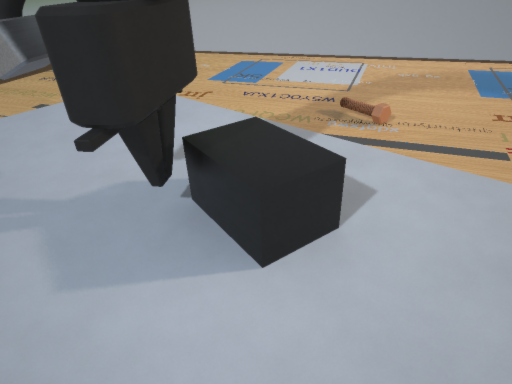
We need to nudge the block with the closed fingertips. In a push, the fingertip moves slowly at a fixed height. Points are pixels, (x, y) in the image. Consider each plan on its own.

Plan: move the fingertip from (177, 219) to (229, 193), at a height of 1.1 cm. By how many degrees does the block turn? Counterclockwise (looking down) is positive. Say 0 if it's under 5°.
-35

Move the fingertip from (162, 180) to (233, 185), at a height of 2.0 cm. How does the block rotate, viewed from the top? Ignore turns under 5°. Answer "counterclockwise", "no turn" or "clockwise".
clockwise

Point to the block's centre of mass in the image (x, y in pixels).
(258, 181)

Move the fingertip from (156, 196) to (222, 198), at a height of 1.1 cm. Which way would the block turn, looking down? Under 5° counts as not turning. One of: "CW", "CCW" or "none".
CW
